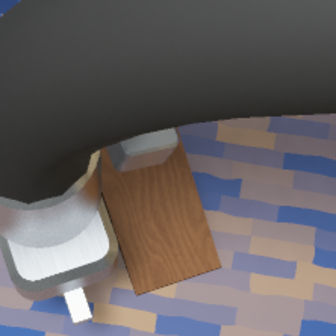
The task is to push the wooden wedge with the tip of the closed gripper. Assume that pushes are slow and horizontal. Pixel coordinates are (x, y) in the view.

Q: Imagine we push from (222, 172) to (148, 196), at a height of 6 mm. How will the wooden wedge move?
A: It slides along with almost no turn.
